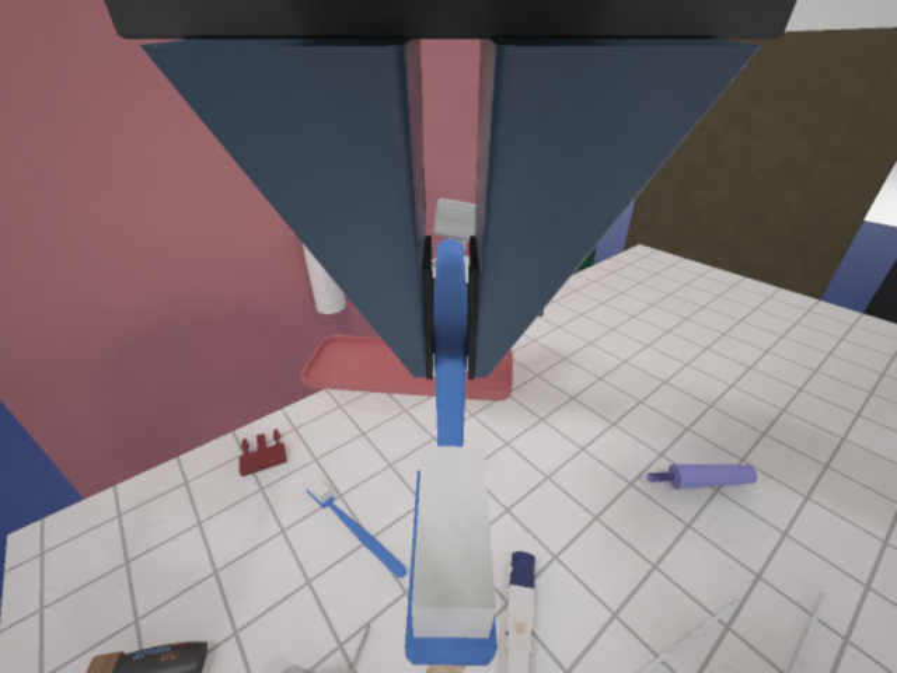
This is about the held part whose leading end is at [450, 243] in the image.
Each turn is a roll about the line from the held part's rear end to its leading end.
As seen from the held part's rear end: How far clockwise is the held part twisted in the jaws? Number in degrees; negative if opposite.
2.0

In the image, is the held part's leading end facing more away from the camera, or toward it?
away

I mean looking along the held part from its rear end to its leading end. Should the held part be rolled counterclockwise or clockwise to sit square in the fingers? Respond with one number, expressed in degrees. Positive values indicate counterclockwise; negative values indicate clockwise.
2.0
